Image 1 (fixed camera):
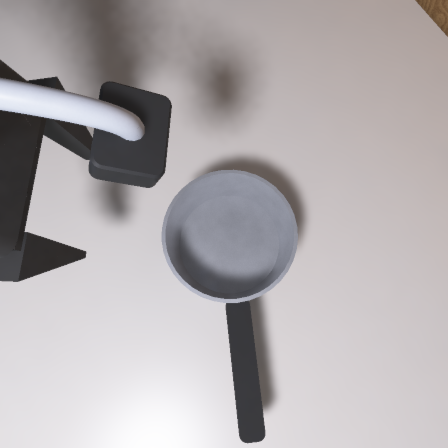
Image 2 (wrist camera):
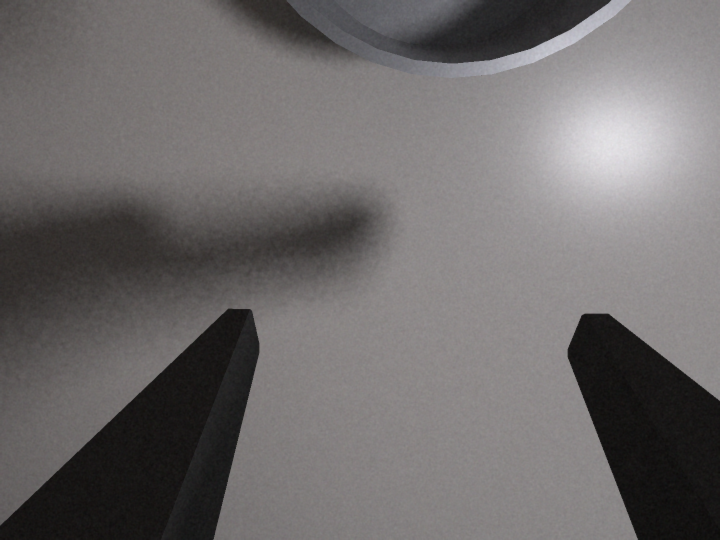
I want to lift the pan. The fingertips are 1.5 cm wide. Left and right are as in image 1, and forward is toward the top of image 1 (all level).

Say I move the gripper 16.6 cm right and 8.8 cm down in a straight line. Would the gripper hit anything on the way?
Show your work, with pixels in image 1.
Path of the gripper's tip: (86, 204) to (270, 228)
Height above the table: 8.3 cm to -0.4 cm
After 7.3 cm, a finger hits the pan at (166, 257).
Answer: Yes
